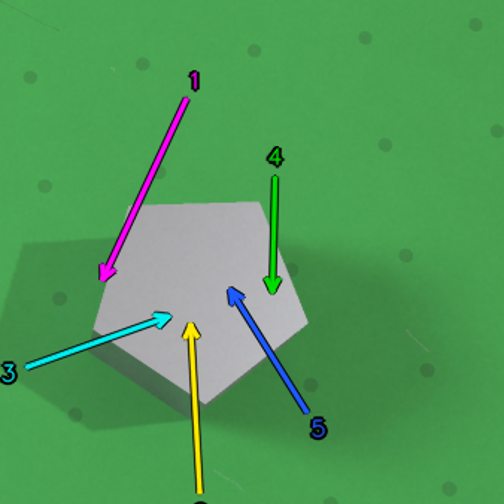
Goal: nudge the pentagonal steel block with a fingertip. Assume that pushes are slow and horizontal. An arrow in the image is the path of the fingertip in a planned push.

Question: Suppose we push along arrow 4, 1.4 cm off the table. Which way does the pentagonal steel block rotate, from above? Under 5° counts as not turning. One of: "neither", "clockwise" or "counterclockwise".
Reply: clockwise
